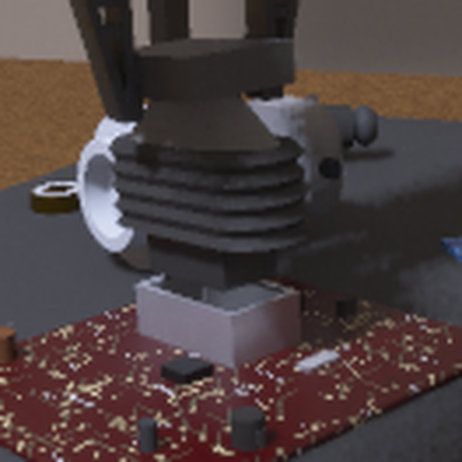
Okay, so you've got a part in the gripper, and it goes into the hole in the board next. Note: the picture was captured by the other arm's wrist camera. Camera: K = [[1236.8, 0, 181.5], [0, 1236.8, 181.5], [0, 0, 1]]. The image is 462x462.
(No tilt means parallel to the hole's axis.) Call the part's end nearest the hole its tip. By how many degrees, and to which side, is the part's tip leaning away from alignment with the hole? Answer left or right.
2 degrees, right

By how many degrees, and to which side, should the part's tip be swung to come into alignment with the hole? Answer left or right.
2 degrees, left

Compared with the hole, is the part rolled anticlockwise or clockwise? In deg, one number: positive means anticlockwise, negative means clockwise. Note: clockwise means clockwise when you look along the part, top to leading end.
-3

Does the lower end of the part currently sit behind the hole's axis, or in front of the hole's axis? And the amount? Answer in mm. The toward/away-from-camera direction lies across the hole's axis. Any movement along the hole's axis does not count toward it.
Hard to tell from this view: probably between 9 mm in front and 2 mm behind. I'd look again from closer, or from another side.
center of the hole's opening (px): (215, 287)
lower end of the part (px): (213, 274)
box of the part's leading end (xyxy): [153, 258, 276, 292]
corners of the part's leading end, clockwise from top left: (153, 273), (203, 258), (276, 275), (224, 292)
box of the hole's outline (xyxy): [147, 266, 286, 311]
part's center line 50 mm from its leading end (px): (192, 62)
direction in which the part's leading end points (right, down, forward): [0.10, 0.98, 0.20]
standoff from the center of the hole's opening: 3 mm
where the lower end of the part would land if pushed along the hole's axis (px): (214, 288)
